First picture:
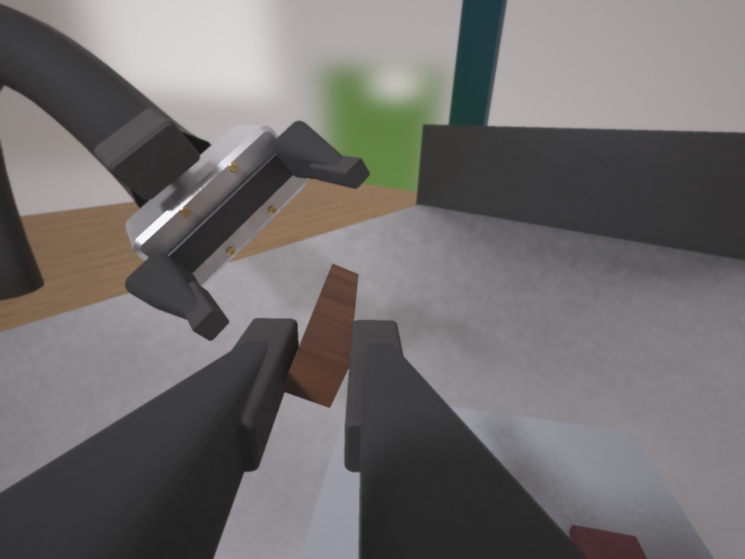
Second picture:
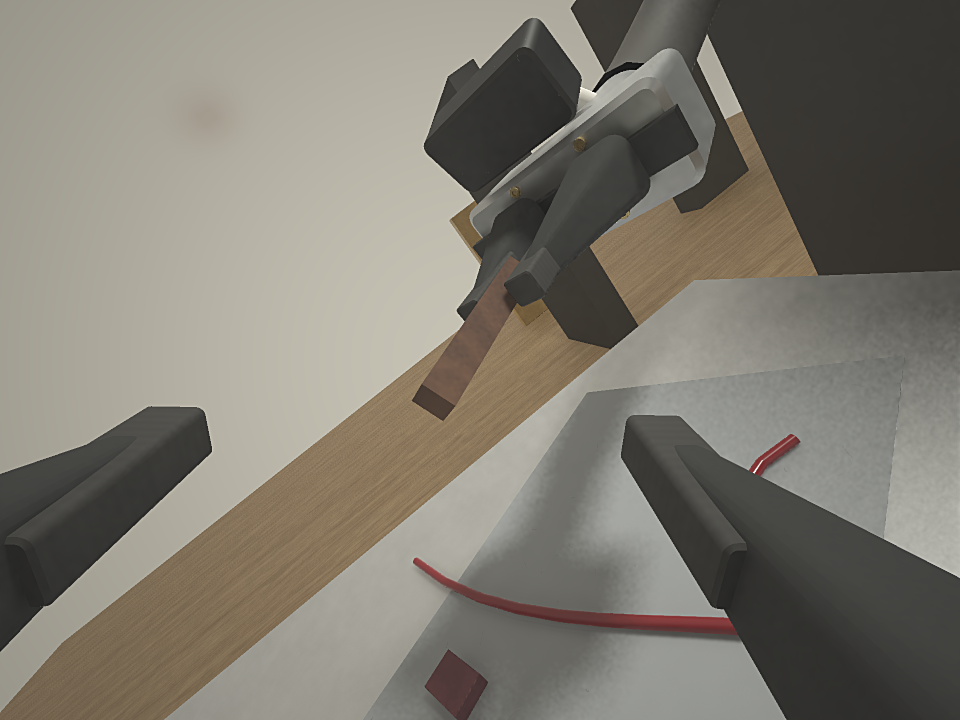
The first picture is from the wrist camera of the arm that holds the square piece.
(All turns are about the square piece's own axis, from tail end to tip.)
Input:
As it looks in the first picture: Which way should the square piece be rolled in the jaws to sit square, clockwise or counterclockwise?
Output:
Counterclockwise
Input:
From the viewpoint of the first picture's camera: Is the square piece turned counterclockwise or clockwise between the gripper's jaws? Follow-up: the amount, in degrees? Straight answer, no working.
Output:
Clockwise, 21.7°
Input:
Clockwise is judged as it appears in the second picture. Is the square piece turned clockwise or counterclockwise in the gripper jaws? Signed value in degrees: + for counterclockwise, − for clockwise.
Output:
21.7
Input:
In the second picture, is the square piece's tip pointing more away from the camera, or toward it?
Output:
Toward
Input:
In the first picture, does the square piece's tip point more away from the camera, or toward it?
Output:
Away
